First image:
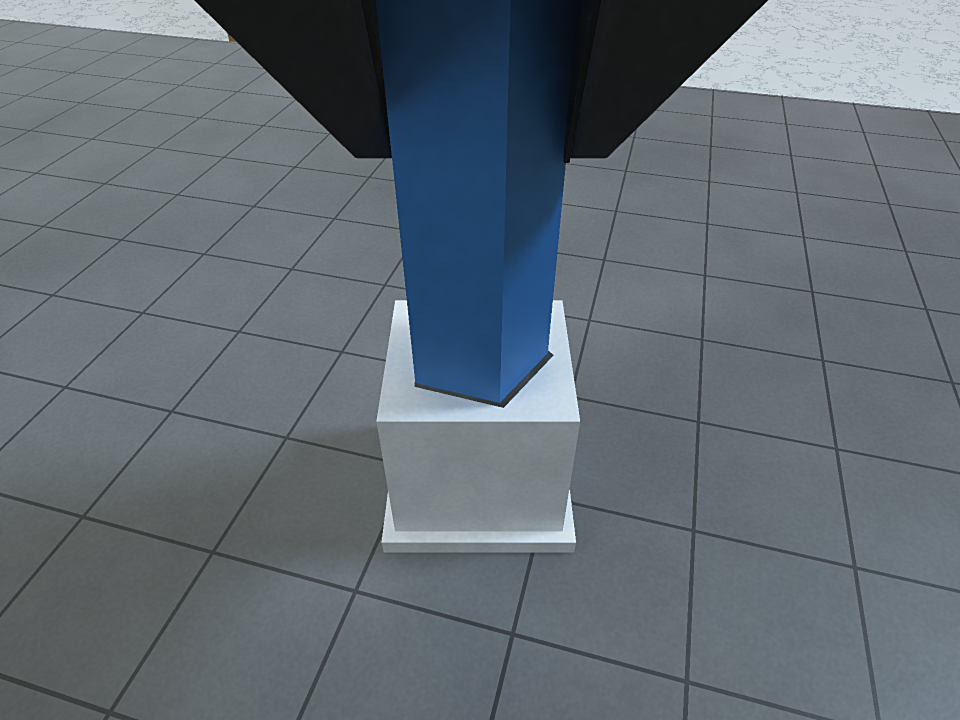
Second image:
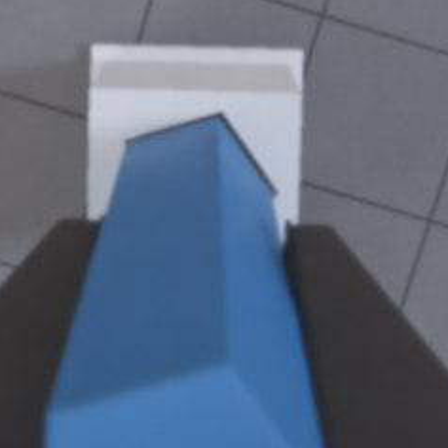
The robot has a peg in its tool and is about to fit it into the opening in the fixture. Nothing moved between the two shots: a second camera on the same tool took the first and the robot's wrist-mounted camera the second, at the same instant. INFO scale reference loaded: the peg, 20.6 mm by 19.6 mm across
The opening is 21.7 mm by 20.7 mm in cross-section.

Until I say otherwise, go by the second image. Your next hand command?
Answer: It's lined up and straight, so slide it straight in.
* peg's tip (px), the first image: (476, 354)
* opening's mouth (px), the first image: (478, 355)
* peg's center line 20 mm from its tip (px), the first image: (475, 241)
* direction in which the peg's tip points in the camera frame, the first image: [0.00, 0.72, 0.69]
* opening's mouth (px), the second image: (193, 190)
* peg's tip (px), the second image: (190, 192)
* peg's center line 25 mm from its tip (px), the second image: (188, 243)
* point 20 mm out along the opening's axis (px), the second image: (192, 229)
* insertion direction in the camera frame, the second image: [-0.02, -0.11, 0.99]
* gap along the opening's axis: 0.2 mm
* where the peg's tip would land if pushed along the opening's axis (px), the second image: (190, 191)
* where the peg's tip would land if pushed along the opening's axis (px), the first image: (476, 355)
